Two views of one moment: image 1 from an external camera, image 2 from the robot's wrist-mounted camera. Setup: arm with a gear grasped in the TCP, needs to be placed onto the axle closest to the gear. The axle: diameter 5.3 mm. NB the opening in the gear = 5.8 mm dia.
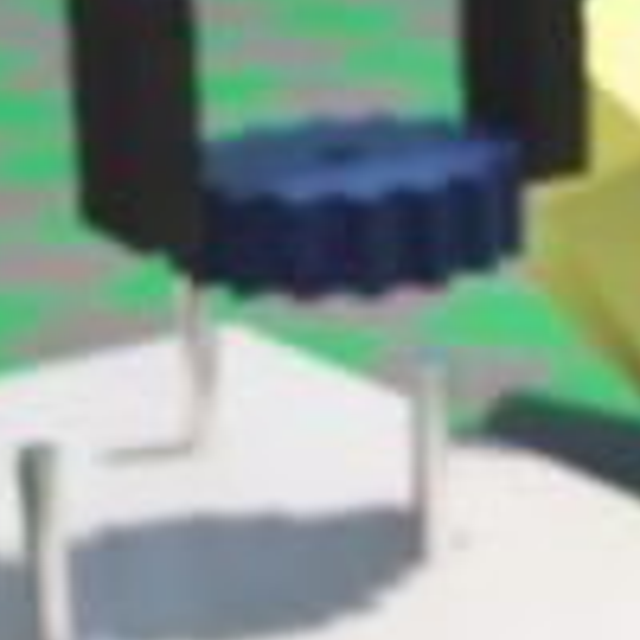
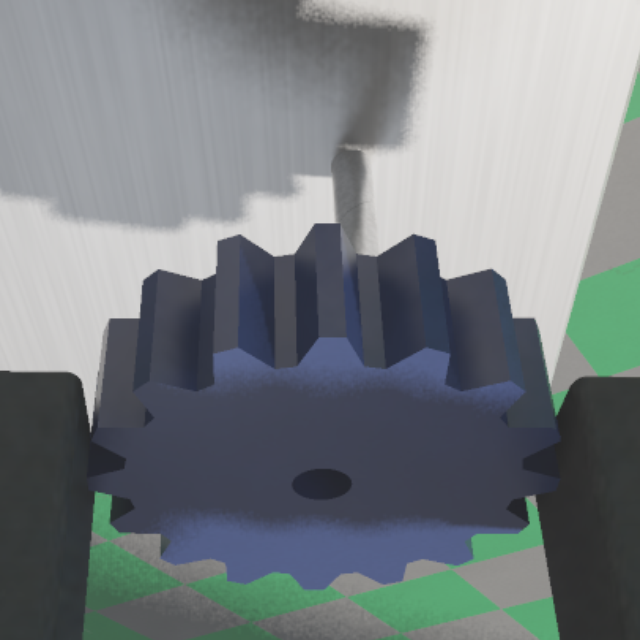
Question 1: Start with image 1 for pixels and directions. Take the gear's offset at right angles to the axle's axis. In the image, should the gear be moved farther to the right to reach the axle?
Yes

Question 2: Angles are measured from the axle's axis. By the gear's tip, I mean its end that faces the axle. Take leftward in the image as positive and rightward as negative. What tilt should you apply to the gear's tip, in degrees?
1.5°

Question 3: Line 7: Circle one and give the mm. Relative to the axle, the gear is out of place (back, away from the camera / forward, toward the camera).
Back, away from the camera, 4.4 mm

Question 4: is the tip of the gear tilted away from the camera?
no

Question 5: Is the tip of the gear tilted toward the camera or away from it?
toward

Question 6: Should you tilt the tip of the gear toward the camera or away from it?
away
